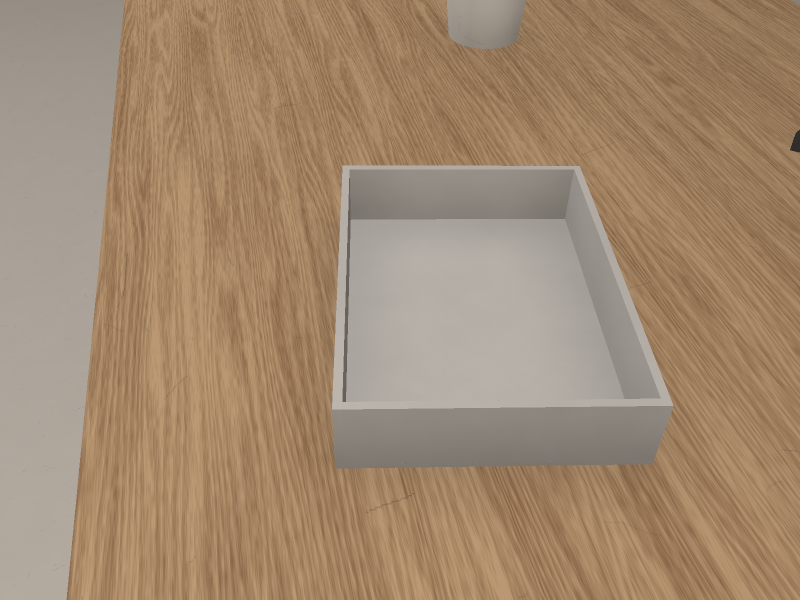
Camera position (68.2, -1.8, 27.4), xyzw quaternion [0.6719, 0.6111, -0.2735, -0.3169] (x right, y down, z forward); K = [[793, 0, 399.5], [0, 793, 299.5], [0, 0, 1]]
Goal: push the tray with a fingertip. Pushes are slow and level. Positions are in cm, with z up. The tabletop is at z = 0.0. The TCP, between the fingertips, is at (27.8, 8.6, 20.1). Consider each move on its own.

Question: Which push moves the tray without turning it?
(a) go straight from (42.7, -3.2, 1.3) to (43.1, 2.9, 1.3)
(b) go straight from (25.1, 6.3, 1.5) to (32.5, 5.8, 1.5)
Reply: (b)
